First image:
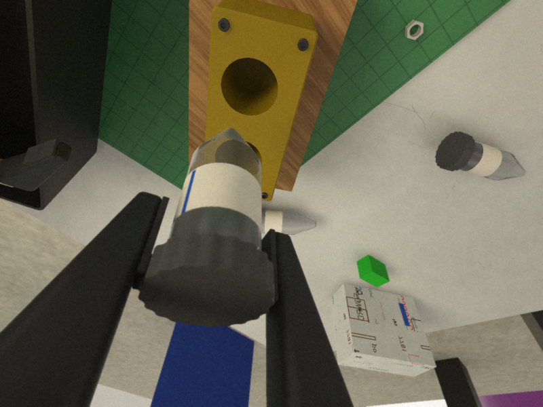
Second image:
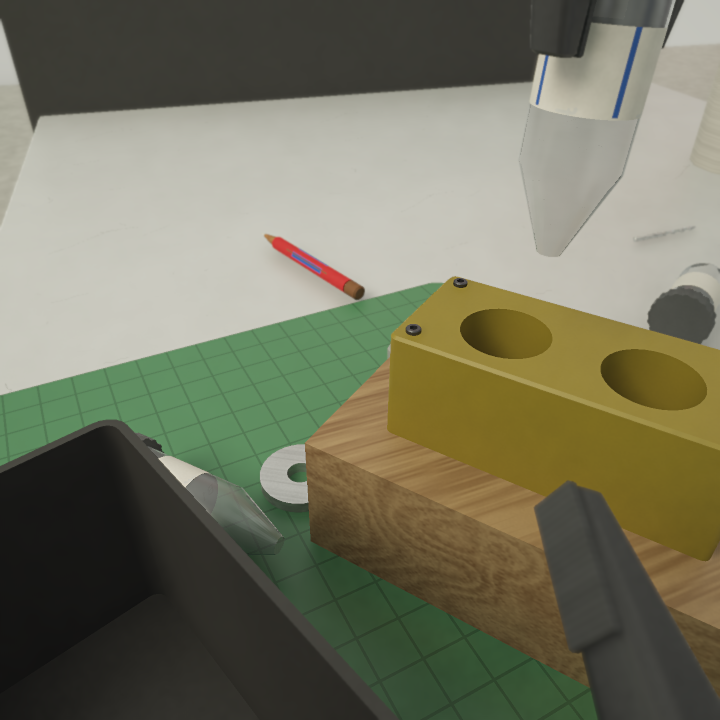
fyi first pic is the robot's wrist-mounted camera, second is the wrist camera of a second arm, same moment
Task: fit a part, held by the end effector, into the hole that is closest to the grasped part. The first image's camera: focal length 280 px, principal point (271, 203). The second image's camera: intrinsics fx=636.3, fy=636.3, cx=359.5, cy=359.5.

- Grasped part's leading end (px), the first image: (231, 134)
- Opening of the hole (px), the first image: (249, 88)
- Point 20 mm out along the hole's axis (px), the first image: (244, 107)
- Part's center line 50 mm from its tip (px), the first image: (218, 229)
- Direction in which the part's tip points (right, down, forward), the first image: [-0.03, -0.71, 0.70]
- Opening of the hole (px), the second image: (505, 332)
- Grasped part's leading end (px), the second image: (548, 252)
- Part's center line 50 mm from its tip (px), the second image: (602, 35)
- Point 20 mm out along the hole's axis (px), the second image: (516, 271)
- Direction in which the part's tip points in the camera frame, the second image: [-0.07, 0.84, 0.54]
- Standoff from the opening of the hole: 29.4 mm
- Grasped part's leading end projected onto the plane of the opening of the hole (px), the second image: (529, 346)
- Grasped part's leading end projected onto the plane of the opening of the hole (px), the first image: (240, 104)

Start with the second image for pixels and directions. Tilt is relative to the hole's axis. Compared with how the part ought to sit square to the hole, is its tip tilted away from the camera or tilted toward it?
Toward it

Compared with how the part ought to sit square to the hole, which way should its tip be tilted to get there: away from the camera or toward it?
Away from the camera

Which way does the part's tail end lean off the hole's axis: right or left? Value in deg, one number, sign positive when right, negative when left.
3

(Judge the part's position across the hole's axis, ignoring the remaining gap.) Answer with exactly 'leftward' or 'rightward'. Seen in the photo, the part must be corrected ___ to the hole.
leftward

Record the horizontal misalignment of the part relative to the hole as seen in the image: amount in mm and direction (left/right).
7.4 mm right

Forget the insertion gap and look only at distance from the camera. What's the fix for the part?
Move it away from the camera.

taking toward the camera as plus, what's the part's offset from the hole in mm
+5.1 mm
